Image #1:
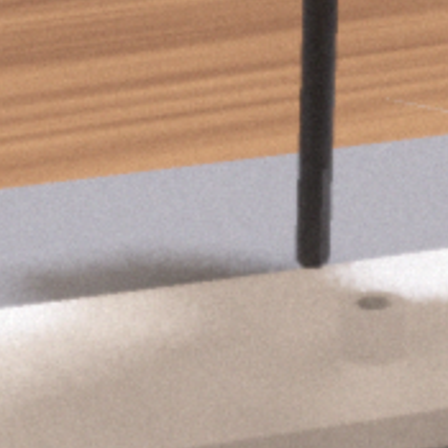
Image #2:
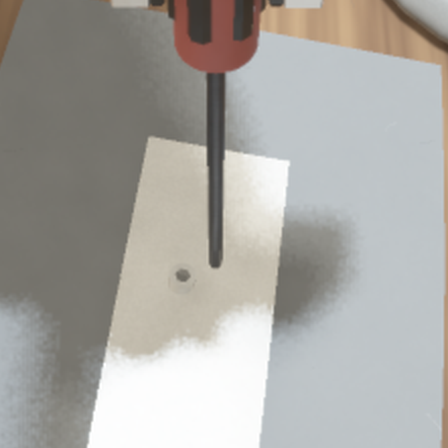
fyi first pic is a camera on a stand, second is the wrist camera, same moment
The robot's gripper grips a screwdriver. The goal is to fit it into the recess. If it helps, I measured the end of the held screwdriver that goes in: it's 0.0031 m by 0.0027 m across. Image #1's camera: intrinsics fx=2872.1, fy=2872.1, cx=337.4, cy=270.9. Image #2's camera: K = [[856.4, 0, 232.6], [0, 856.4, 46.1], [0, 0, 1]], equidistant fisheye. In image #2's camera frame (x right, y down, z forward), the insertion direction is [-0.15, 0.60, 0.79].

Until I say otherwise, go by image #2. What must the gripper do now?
Tilt the screwdriver's top 7.5 deg to the right, pivoting on its lower end. Turn it 7.2 deg clockwise, as seen from its top. Move the screwdriver 6.2 mm to the left and 4.3 mm toward the viewer. Then guide it straight in.
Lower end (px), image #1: (312, 263)
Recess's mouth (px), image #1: (373, 303)
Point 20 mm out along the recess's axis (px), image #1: (372, 87)
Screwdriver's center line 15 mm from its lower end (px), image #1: (317, 111)
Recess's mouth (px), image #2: (182, 275)
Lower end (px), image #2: (215, 263)
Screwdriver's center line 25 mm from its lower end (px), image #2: (215, 213)
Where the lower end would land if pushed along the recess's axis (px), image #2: (214, 266)
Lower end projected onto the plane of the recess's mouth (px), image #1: (312, 282)

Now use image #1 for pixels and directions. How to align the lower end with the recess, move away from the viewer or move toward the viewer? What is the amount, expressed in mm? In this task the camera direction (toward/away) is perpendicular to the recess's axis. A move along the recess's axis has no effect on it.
5.2 mm toward

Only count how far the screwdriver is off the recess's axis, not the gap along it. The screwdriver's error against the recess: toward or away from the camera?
Away

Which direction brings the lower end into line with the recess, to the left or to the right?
Right

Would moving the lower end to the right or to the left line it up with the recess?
Right
